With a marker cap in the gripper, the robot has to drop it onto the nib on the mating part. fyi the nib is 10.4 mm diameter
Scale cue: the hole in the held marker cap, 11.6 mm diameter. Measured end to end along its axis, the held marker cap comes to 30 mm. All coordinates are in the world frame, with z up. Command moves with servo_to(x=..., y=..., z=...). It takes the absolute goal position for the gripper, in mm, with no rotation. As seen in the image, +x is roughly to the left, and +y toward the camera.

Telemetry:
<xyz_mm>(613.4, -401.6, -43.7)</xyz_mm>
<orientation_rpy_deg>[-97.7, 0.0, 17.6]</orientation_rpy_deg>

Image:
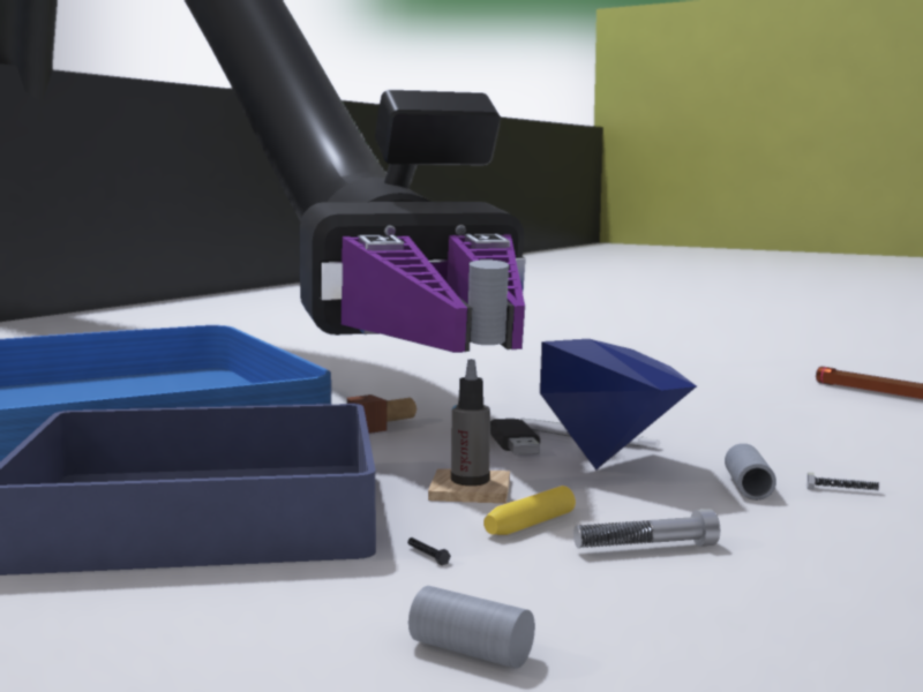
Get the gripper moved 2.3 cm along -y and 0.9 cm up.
servo_to(x=613.4, y=-424.6, z=-34.7)
